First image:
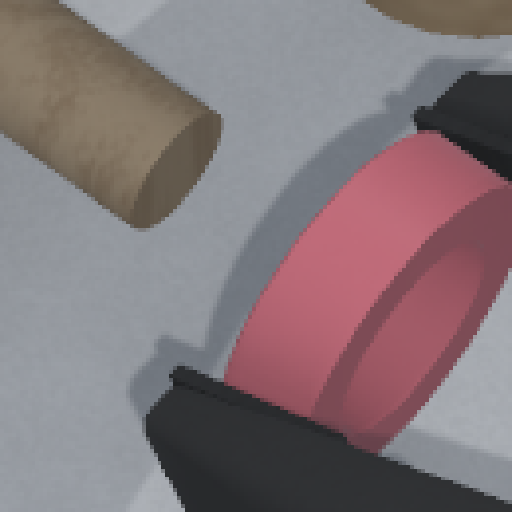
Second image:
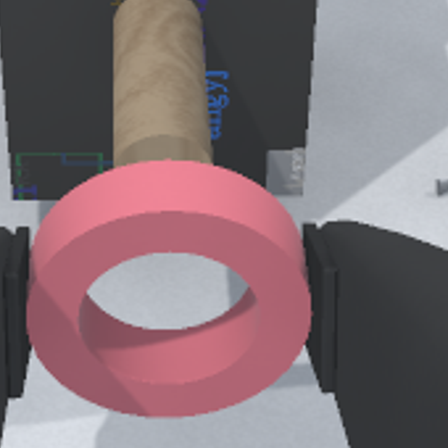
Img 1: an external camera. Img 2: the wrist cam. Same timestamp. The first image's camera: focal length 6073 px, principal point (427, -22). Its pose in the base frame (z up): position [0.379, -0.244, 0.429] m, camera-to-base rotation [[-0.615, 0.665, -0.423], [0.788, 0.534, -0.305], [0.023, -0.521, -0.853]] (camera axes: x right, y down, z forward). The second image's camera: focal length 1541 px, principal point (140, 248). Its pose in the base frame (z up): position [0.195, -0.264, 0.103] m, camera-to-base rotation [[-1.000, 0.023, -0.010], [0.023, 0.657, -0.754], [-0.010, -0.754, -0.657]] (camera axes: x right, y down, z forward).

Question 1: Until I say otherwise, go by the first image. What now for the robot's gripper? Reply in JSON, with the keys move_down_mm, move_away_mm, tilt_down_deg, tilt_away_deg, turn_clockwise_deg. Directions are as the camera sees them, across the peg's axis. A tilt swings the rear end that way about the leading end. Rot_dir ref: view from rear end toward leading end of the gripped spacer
{"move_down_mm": 0.2, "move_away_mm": 0.5, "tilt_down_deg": 0, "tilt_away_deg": 0, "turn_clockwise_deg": 0}
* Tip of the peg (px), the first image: (177, 171)
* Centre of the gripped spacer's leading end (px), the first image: (333, 280)
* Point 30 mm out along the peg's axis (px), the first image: (461, 375)
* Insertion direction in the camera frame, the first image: [-0.78, -0.54, 0.31]
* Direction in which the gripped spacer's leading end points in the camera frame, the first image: [-0.78, -0.54, 0.31]
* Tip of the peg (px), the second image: (163, 175)
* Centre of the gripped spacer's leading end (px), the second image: (166, 266)
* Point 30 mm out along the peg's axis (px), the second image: (170, 357)
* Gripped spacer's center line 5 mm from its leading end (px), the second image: (168, 298)
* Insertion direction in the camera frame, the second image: [-0.01, -0.66, 0.75]
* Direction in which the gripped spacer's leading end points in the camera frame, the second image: [-0.01, -0.66, 0.75]
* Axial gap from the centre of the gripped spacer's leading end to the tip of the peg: 17 mm
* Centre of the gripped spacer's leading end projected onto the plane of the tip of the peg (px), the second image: (163, 171)
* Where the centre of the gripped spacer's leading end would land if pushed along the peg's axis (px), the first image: (176, 168)
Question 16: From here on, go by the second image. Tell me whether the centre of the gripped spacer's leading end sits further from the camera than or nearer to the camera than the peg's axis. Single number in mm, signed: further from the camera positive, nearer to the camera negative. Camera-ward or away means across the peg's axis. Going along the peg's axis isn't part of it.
-1
